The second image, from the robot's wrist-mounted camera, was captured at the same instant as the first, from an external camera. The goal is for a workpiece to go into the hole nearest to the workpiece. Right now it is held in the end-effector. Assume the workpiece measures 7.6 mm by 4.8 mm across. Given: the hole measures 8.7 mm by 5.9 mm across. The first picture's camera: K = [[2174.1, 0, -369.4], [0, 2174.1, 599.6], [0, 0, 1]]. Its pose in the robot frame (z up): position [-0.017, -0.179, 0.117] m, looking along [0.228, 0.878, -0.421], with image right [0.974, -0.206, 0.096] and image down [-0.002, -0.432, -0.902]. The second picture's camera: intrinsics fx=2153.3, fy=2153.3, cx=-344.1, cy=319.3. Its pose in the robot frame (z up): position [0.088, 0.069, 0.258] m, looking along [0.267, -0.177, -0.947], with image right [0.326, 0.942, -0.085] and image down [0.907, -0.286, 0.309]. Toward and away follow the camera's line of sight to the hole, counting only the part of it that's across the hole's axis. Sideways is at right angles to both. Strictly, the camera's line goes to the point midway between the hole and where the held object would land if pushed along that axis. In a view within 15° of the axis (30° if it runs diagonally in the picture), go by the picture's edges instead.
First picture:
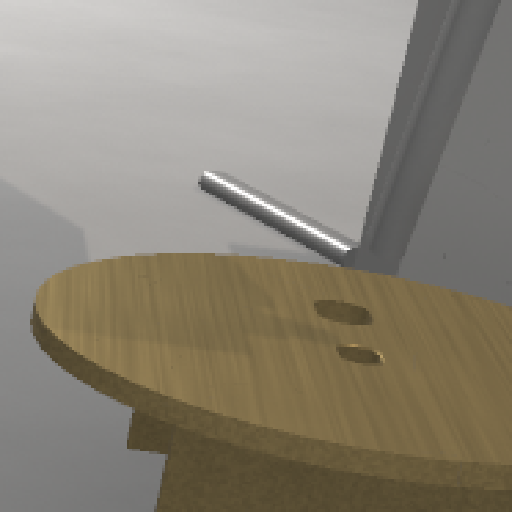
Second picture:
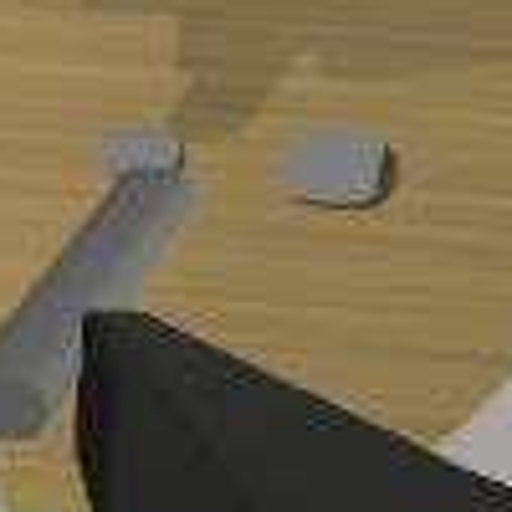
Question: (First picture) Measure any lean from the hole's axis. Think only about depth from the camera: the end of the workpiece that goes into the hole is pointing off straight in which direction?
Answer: Away from the camera
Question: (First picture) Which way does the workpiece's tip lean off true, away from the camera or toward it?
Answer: Away
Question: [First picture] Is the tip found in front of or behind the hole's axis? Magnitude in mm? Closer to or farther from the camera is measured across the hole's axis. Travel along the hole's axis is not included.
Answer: In front, 0.7 mm
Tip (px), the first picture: (385, 244)
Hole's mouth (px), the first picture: (359, 354)
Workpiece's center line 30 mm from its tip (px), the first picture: (459, 46)
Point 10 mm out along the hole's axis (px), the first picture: (377, 285)
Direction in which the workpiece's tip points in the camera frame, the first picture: [-0.07, 0.73, 0.68]
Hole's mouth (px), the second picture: (142, 157)
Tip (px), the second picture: (157, 191)
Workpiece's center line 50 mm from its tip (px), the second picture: (39, 350)
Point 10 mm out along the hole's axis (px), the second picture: (154, 180)
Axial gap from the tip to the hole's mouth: 15.9 mm
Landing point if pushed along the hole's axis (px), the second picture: (136, 153)
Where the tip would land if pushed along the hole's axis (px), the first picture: (358, 355)
